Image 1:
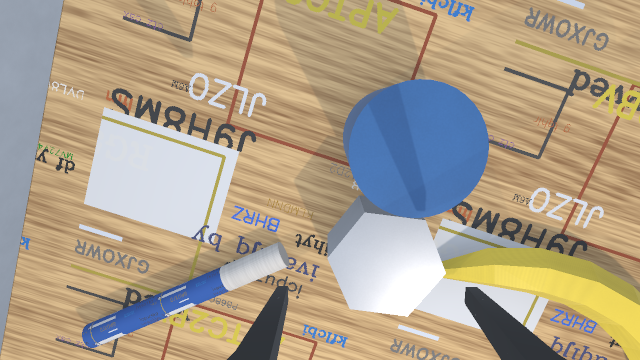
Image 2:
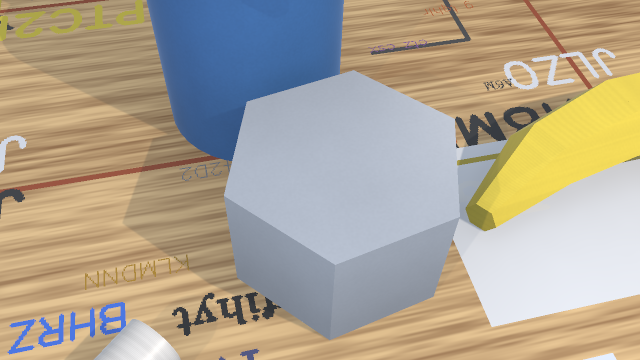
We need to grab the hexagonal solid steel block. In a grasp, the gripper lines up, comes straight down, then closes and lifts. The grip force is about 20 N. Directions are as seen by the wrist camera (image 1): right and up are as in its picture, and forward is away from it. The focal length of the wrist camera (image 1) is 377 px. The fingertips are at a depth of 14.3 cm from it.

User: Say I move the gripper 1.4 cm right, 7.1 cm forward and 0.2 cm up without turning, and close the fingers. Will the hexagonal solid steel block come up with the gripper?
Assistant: Yes
